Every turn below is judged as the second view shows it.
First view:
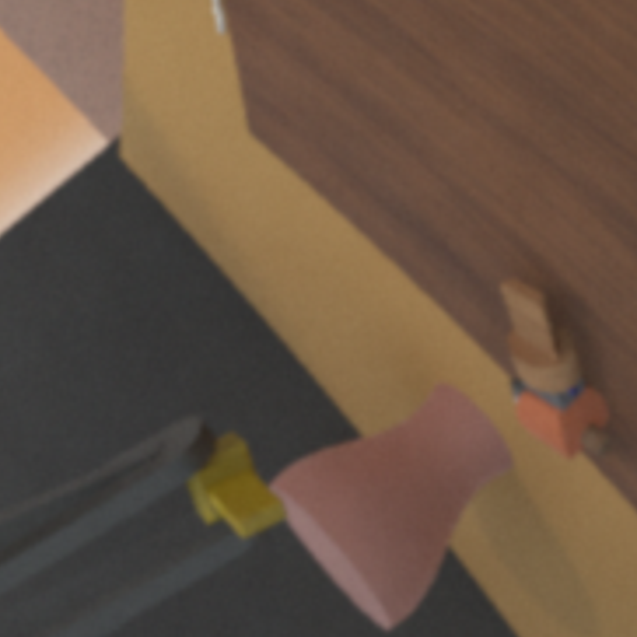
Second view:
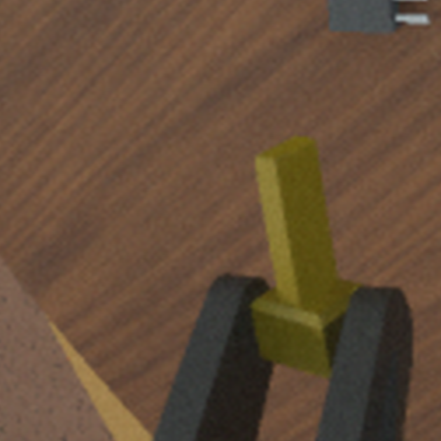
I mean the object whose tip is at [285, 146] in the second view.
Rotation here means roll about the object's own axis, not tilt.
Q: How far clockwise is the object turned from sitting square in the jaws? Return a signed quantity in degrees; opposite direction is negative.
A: 18.0
